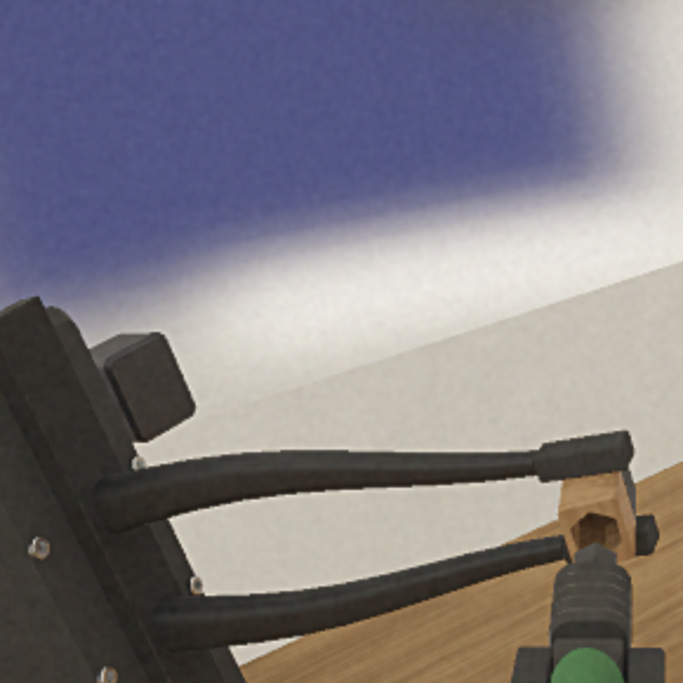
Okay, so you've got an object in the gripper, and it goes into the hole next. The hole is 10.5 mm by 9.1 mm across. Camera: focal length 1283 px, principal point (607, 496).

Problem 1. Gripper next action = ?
Turn the object 15.0 degrees counterclockwise, as seen from its tail end. Then push it straight in.

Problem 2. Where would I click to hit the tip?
(595, 563)

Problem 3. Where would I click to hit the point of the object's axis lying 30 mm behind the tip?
(590, 651)

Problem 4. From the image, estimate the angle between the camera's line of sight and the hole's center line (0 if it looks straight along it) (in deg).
27.1 degrees

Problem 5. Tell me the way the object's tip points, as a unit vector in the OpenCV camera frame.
[0.02, -0.43, 0.90]

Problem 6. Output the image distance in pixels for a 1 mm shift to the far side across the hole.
4.7

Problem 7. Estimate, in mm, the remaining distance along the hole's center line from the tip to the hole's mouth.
11.3 mm

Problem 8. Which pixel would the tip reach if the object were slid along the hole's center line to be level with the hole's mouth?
(597, 535)
